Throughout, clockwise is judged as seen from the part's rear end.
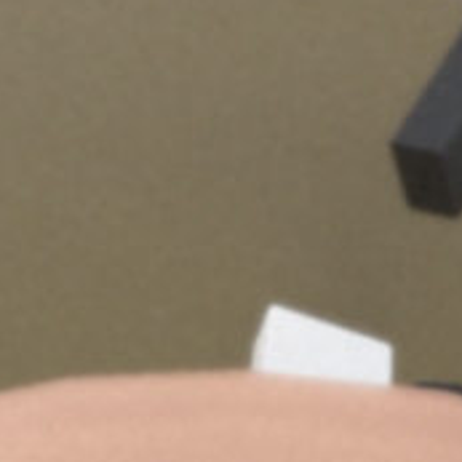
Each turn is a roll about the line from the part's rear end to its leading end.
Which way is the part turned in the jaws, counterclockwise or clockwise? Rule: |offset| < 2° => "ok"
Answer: Clockwise

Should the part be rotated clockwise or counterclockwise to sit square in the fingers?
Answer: Counterclockwise
